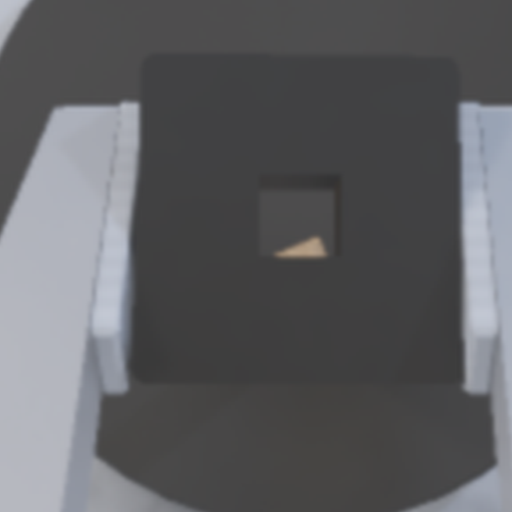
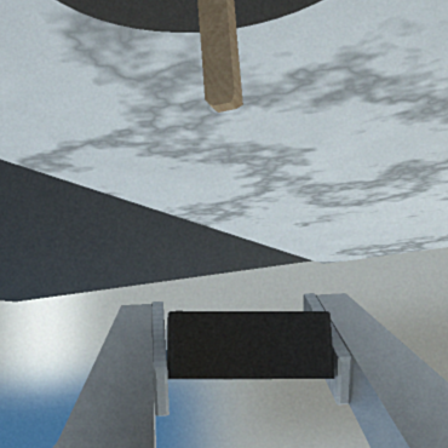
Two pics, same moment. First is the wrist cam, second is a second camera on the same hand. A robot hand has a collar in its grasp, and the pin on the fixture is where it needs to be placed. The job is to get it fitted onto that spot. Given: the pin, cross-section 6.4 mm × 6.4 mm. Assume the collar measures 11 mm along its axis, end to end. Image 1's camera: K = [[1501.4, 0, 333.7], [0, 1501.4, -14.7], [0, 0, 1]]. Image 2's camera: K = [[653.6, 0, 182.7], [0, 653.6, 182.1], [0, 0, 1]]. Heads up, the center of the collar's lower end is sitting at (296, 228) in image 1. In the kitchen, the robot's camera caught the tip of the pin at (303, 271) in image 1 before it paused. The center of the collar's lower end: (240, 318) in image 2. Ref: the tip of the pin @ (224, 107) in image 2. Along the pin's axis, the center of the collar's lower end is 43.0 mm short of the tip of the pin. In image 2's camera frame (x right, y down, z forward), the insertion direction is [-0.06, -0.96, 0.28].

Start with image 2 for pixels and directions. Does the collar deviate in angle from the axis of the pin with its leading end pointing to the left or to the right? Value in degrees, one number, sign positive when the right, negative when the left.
3
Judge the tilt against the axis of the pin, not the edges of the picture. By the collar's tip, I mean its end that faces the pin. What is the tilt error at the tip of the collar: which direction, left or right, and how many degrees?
Right, 3°
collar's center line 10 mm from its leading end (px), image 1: (299, 215)
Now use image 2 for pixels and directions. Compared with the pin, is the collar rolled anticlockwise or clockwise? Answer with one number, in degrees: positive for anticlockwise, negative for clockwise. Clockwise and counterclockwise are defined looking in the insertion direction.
-23
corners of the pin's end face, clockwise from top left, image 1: (282, 262), (313, 248), (325, 280), (294, 293)
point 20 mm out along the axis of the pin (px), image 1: (300, 254)
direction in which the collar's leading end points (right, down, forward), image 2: [0.00, -0.96, 0.29]
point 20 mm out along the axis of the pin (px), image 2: (232, 200)
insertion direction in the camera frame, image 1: [0.00, 0.27, 0.96]
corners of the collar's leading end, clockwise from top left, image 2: (167, 310), (332, 310), (299, 324), (166, 324)
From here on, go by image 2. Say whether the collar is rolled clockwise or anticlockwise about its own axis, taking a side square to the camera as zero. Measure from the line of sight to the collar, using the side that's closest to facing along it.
clockwise
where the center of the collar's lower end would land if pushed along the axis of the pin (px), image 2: (224, 107)
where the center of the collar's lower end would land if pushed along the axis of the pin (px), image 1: (304, 269)
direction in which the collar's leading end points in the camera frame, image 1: [-0.06, 0.26, 0.96]
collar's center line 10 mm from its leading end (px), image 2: (242, 373)
